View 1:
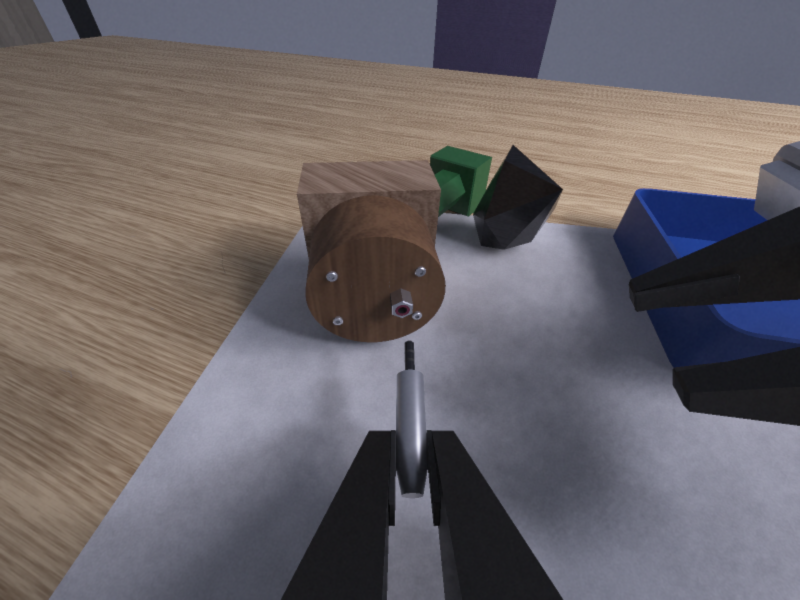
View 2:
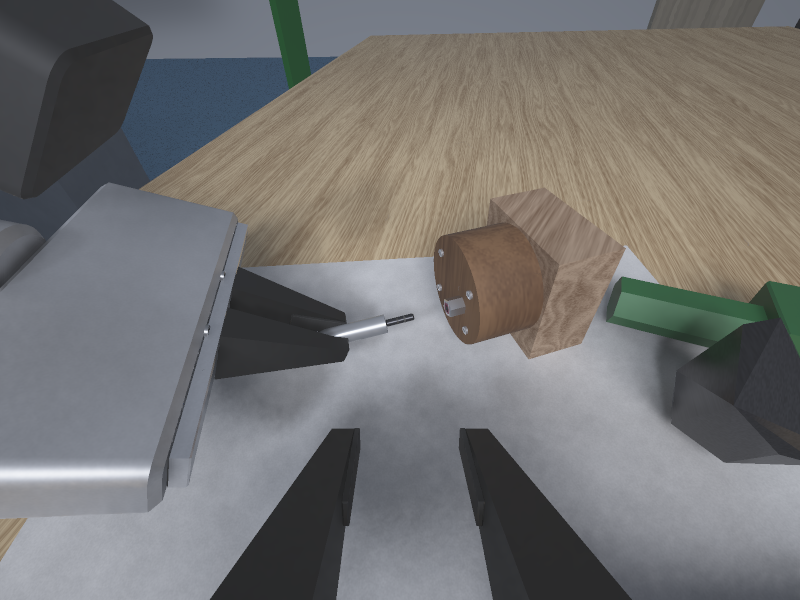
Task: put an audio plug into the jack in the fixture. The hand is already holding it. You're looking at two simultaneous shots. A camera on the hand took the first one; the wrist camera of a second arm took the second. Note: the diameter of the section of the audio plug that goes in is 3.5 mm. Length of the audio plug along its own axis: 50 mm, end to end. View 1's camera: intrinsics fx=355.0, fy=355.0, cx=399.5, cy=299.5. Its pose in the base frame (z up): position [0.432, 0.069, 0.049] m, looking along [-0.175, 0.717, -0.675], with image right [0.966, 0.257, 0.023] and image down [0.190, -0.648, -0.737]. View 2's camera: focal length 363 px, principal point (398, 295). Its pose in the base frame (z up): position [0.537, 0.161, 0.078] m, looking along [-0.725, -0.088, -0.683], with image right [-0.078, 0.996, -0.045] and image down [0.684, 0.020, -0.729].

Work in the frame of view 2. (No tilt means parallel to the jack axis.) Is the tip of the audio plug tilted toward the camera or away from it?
toward
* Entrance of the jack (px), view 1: (402, 310)
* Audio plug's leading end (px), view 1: (409, 342)
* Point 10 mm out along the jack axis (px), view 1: (405, 328)
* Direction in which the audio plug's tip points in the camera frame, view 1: [0.00, -0.76, 0.65]
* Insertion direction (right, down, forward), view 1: [-0.12, -0.67, 0.73]
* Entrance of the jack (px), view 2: (446, 308)
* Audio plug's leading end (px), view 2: (413, 316)
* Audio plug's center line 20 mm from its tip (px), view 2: (373, 326)
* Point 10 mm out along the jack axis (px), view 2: (427, 313)
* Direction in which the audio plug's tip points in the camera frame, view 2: [0.97, -0.24, 0.02]
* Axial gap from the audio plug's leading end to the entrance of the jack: 17.4 mm
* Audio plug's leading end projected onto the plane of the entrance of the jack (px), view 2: (447, 307)
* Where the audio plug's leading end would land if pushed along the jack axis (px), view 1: (403, 309)
